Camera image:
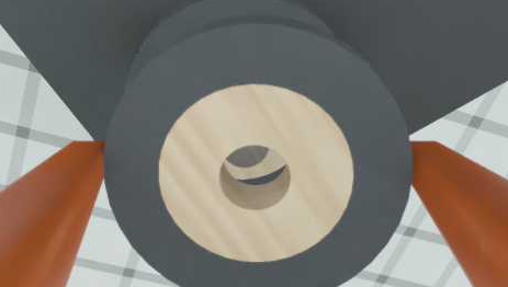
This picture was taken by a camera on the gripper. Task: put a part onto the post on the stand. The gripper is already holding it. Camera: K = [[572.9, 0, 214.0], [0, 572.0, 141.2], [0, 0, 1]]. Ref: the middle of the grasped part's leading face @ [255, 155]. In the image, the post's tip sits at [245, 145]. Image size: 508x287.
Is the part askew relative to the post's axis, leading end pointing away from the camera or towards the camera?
Away

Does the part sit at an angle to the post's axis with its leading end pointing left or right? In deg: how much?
Right, 4°

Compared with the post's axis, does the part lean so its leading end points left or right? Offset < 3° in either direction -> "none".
Right

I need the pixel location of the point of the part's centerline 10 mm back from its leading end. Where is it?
[254, 176]

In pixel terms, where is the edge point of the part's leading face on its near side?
[237, 15]

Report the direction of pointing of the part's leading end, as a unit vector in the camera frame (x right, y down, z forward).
[0.08, -0.35, 0.93]

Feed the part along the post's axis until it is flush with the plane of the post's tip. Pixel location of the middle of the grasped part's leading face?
[253, 146]

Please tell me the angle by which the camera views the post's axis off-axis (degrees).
24°

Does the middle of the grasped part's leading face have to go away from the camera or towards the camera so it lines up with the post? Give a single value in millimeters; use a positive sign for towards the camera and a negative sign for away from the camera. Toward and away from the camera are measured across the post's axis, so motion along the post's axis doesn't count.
0.3
